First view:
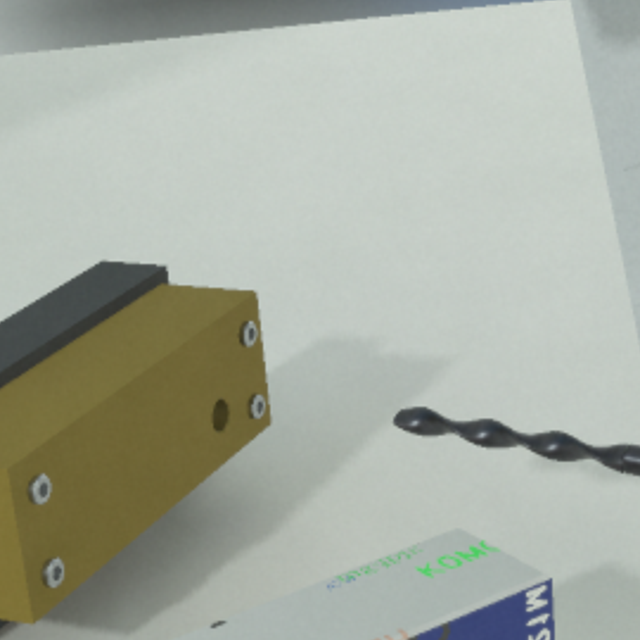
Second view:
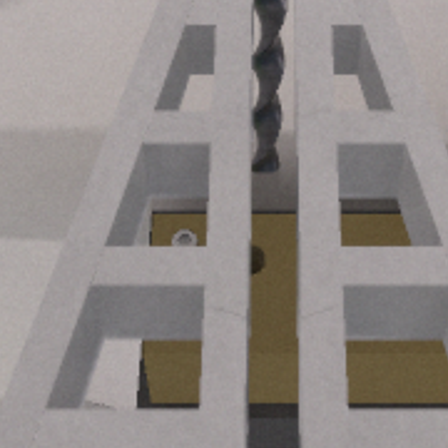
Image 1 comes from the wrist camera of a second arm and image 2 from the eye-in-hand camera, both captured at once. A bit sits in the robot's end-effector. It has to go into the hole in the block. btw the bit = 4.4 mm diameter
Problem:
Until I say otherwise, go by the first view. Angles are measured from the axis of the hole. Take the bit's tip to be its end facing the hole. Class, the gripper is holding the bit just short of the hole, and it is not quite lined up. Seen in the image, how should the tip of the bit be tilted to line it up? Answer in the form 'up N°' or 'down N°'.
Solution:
down 4°
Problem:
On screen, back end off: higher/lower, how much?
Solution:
Lower, 4°
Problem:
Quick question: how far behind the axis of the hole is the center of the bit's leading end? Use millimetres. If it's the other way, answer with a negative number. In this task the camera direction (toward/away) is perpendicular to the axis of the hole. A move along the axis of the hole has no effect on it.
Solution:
-4.2
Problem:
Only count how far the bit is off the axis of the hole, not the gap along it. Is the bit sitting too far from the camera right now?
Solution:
No
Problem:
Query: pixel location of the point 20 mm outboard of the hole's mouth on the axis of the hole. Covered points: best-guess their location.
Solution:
[331, 427]
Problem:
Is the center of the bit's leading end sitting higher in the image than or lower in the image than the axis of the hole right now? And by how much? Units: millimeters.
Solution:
2.7 mm higher
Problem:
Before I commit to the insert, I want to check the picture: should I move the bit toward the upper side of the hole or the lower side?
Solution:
Move it toward the lower side in the picture.
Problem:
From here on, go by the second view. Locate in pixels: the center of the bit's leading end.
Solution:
[263, 167]
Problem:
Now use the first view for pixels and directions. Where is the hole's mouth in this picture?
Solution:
[221, 415]
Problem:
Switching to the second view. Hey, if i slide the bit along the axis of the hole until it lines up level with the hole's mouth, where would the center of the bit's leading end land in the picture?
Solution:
[264, 283]
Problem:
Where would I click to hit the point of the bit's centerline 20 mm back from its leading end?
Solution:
[267, 73]
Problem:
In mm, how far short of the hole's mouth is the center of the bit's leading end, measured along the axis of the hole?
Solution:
33.3 mm
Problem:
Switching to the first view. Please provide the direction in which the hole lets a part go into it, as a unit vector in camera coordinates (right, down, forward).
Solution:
[-0.90, -0.09, 0.42]
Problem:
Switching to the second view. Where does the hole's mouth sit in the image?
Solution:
[248, 258]
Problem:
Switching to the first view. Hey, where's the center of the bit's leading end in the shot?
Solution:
[399, 417]
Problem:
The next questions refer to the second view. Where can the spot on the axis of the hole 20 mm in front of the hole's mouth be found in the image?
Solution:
[246, 192]
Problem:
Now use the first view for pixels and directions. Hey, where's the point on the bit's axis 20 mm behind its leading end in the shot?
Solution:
[519, 439]
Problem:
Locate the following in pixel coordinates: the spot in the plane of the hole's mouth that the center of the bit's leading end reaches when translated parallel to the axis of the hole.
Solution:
[210, 397]
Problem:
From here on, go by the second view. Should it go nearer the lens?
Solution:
No
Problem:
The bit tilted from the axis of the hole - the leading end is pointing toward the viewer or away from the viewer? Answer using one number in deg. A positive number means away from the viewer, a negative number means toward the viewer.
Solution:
-4
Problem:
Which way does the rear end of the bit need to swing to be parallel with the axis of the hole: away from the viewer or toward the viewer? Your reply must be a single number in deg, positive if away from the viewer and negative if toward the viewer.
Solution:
-4
